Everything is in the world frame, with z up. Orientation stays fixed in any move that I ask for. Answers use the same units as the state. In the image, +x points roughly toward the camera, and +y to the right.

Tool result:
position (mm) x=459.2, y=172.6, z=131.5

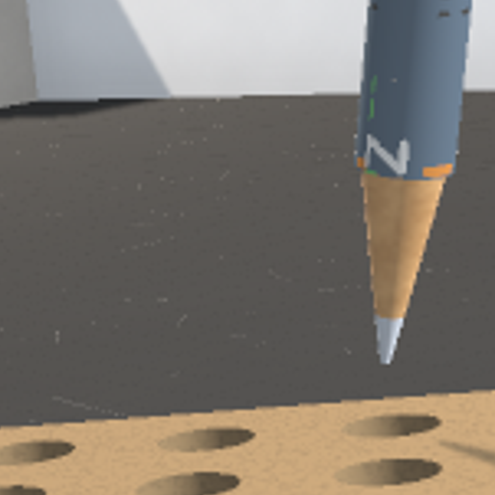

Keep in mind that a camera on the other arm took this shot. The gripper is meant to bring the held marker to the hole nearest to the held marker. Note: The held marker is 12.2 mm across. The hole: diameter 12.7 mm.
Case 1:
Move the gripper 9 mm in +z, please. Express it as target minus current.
x=0.0, y=0.0, z=9.0
